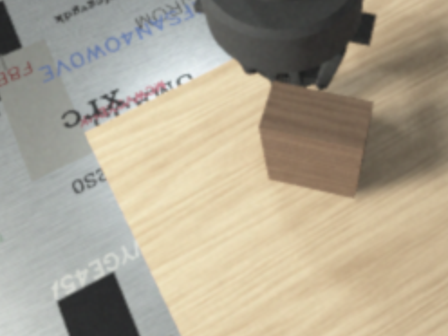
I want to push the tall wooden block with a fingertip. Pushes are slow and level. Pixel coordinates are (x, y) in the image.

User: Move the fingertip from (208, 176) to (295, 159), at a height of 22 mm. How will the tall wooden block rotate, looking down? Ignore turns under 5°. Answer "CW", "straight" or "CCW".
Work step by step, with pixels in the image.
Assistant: In the image, it goes mostly right.
The center of mass is at (316, 144). Projected to the push's height, it's at (316, 155).
The push's line passes through the center of mass.
Pushing right, through the center of mass, slides it with almost no turn.
Answer: straight
